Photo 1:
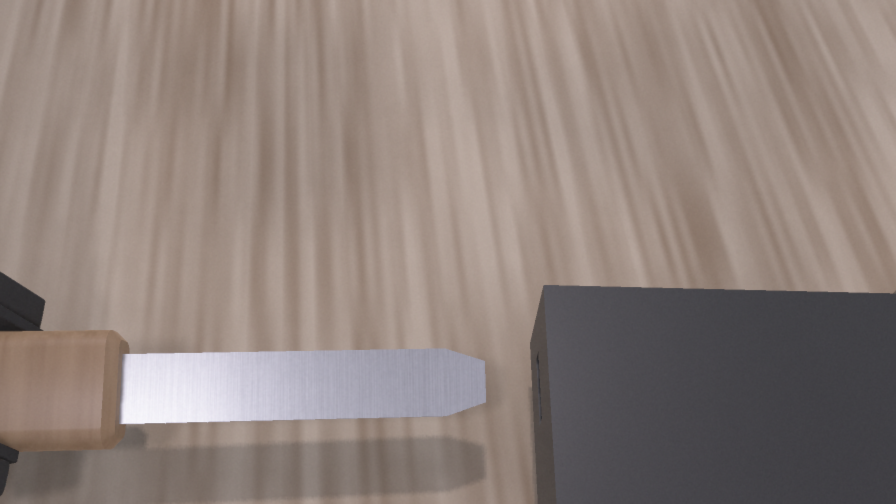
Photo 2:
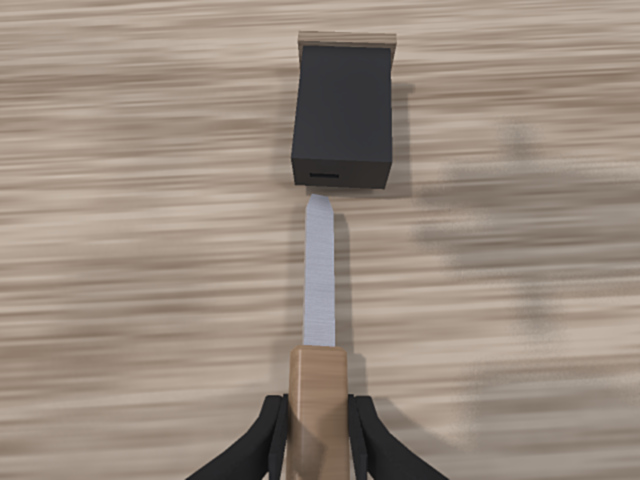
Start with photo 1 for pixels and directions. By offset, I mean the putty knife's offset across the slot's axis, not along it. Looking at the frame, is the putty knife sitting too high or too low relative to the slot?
Too high
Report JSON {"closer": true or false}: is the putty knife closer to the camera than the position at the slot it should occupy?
{"closer": false}
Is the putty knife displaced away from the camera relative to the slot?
Yes
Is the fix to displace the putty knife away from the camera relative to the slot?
No
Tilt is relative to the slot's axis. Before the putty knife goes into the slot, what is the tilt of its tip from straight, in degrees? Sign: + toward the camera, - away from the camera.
-3°
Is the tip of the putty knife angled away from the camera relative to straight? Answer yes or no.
yes
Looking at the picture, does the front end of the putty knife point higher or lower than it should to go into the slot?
higher
